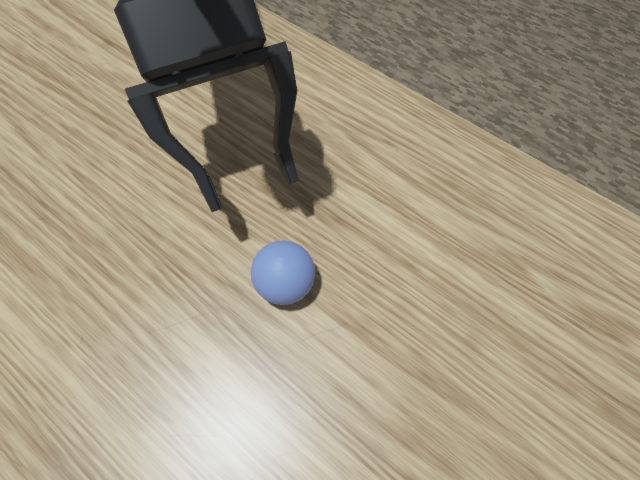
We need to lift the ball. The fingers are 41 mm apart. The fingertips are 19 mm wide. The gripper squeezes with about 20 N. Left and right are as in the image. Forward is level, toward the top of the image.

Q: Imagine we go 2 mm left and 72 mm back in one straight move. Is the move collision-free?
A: No.
